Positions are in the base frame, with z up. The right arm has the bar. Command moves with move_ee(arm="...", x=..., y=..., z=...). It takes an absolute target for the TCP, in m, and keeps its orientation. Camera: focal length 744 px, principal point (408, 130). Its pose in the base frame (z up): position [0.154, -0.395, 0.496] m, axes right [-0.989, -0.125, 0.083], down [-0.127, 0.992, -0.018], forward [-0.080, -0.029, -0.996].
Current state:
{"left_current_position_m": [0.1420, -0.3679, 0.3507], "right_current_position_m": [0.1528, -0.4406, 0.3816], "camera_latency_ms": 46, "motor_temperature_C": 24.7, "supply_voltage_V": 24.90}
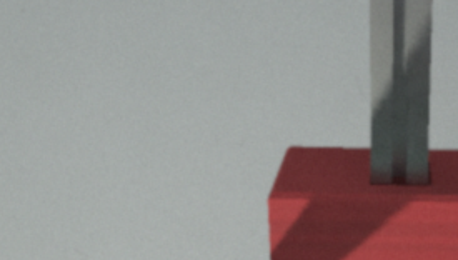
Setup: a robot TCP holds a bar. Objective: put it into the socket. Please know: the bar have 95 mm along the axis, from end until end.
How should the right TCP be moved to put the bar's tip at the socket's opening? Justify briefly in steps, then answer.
Now at [0.1528, -0.4406, 0.3816]
Move by [-0.0004, 0.0001, -0.0002]
x: 0.1528 - 0.0004 = 0.1524
y: -0.4406 + 0.0001 = -0.4405
z: 0.3816 - 0.0002 = 0.3814
=> move_ee(arm="right", x=0.1524, y=-0.4405, z=0.3814)

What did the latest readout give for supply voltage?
24.90 V
